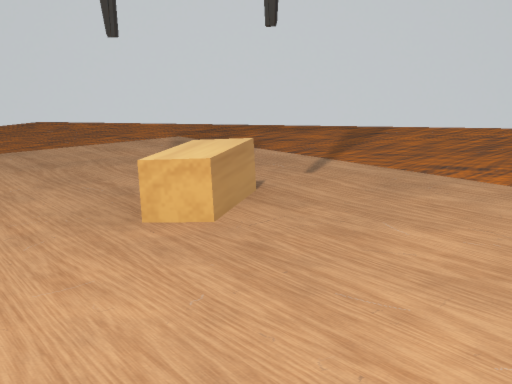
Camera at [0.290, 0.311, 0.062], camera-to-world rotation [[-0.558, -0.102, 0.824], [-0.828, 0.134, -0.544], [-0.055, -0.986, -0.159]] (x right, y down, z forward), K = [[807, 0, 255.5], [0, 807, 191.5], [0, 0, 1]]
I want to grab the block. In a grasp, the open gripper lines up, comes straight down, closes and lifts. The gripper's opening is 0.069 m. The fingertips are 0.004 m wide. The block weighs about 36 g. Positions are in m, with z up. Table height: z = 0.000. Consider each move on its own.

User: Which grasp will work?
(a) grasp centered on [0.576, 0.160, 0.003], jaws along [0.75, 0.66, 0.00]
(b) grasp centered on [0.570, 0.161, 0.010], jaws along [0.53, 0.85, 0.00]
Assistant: (a)

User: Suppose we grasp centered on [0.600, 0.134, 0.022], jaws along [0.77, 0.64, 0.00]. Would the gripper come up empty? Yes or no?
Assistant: No

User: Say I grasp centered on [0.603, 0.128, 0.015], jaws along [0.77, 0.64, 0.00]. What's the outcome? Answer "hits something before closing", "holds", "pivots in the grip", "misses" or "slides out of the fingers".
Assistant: holds
